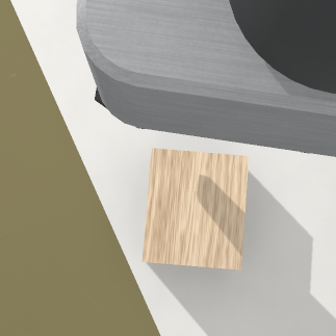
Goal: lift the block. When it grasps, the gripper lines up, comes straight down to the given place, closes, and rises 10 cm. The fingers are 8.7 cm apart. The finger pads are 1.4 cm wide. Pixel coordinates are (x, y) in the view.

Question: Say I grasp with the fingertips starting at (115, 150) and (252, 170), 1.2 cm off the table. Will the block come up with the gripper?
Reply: Yes
